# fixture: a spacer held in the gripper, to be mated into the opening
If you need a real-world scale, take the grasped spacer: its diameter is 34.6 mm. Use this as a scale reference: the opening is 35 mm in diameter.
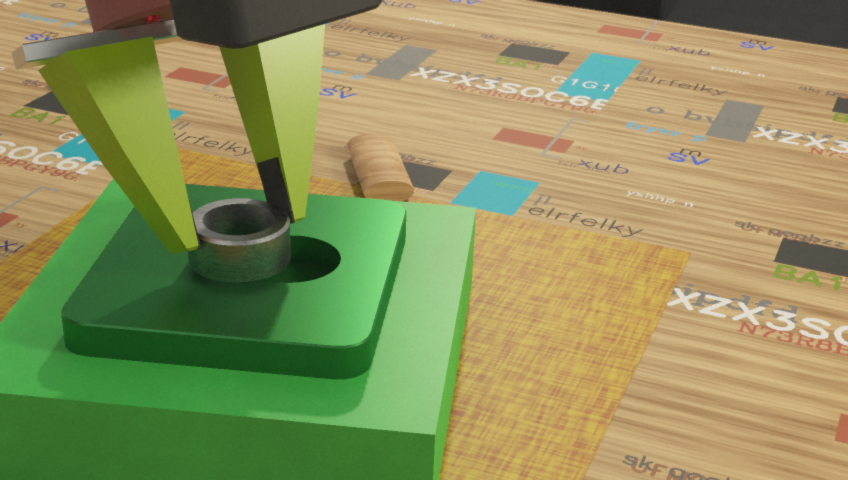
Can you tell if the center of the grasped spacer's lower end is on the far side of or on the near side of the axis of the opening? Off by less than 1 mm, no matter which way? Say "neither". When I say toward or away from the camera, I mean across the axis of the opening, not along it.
near side

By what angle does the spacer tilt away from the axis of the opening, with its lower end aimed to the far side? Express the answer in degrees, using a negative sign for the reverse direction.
0

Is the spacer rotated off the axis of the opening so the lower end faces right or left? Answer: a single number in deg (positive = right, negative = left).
0

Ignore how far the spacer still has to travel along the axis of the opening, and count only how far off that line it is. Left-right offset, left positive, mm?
17.3 mm

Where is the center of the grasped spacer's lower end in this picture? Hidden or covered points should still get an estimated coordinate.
(239, 257)

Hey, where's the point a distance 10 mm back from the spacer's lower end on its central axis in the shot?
(238, 231)

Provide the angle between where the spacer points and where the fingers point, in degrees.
28

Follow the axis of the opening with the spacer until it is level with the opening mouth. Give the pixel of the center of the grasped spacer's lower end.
(239, 263)

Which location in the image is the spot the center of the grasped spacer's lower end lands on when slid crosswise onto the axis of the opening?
(290, 252)

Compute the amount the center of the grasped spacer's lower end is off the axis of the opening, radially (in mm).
17.6
